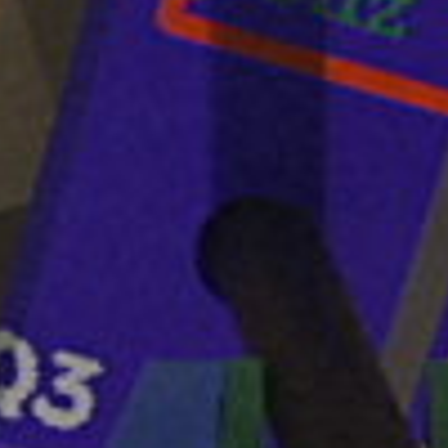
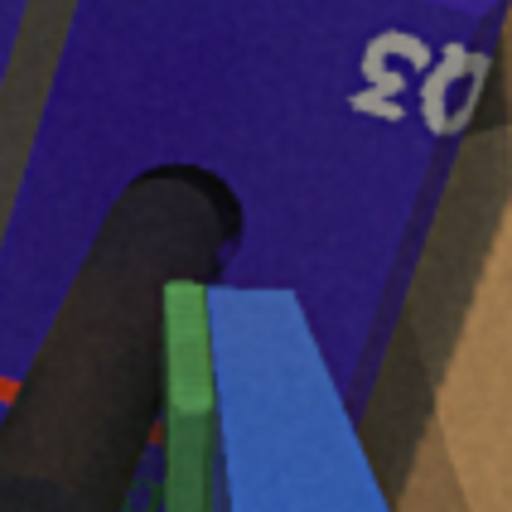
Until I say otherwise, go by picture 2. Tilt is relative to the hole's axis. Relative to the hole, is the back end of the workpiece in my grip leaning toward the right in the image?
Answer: No

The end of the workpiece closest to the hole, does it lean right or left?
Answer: It leans right.

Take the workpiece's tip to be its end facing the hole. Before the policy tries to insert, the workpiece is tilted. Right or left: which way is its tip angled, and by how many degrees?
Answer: Right, 9 degrees

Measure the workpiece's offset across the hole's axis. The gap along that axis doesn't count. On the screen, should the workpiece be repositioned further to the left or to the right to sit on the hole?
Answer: It should be repositioned further to the right.

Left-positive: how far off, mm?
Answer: 1 mm
